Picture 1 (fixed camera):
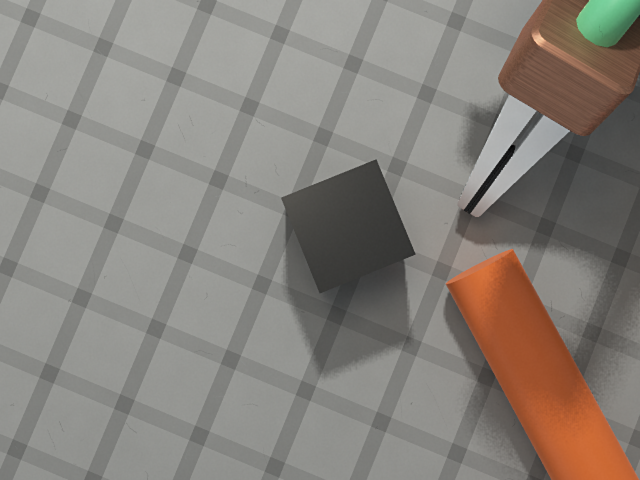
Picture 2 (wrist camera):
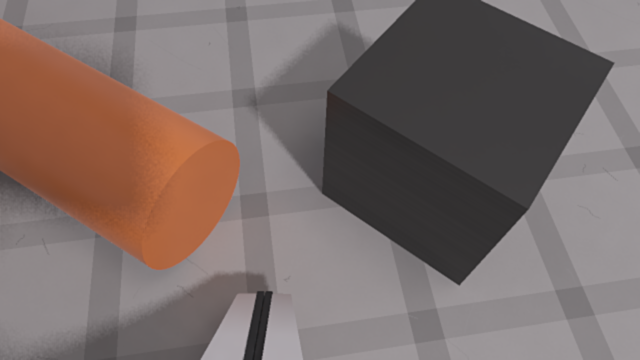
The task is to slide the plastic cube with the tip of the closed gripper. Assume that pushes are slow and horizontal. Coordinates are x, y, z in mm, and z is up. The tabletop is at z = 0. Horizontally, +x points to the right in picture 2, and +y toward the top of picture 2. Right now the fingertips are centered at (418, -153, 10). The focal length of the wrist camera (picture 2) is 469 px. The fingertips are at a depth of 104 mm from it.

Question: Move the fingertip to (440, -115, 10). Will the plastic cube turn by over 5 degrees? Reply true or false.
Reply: true
